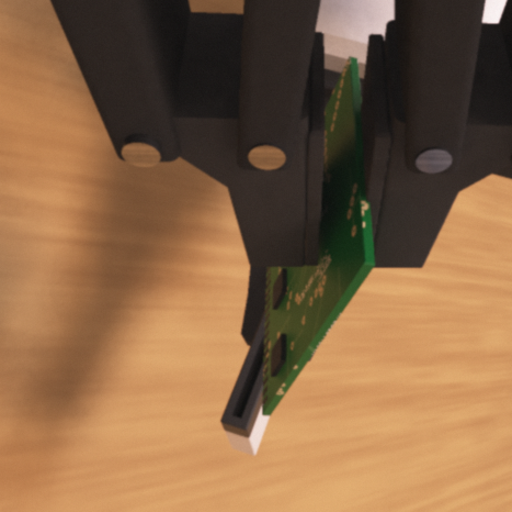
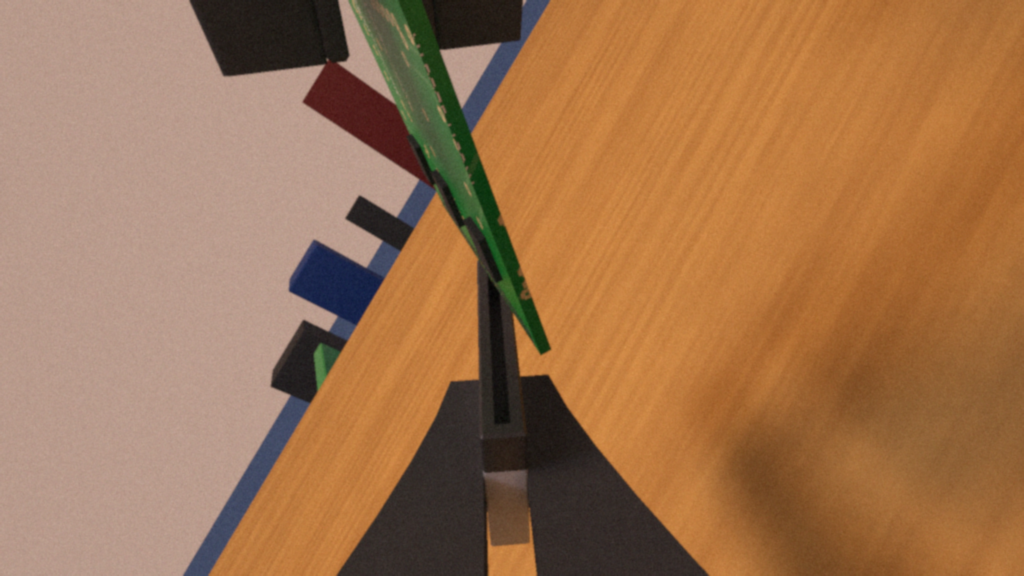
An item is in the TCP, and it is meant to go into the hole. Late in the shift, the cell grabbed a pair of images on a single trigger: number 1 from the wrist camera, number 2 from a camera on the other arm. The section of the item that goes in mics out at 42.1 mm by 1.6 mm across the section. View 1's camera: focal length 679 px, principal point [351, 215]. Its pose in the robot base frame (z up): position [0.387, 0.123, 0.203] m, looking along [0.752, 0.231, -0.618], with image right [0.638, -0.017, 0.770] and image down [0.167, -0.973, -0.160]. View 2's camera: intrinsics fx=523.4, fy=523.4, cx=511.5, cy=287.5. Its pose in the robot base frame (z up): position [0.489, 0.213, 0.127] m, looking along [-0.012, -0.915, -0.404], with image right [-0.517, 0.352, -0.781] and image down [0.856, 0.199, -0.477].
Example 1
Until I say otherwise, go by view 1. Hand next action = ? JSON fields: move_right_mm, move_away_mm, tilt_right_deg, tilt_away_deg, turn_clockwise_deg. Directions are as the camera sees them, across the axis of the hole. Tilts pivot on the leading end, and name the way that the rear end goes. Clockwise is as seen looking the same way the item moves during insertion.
{"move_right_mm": 0.6, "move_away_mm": 2.5, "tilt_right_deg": -18, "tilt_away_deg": -3, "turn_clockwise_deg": 18}

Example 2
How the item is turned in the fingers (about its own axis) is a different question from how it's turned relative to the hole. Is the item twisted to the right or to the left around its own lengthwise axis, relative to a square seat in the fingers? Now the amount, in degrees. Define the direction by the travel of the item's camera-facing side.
0.9 deg right
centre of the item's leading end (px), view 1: [268, 318]
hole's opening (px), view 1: [272, 325]
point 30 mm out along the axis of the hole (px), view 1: [264, 264]
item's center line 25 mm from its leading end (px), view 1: [303, 253]
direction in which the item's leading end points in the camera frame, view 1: [-0.35, 0.58, 0.73]
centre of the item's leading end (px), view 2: [487, 265]
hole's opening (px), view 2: [496, 326]
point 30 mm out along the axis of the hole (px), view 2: [484, 146]
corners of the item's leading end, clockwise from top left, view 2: [444, 207], [451, 203], [551, 349], [540, 355]
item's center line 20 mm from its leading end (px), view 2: [441, 158]
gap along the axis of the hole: 10.2 mm
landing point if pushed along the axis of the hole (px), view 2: [491, 317]
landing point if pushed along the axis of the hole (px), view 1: [271, 336]

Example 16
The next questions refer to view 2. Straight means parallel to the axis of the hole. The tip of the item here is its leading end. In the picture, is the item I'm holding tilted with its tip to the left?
No

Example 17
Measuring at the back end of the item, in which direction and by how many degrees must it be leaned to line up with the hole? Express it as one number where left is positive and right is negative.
-14.7°
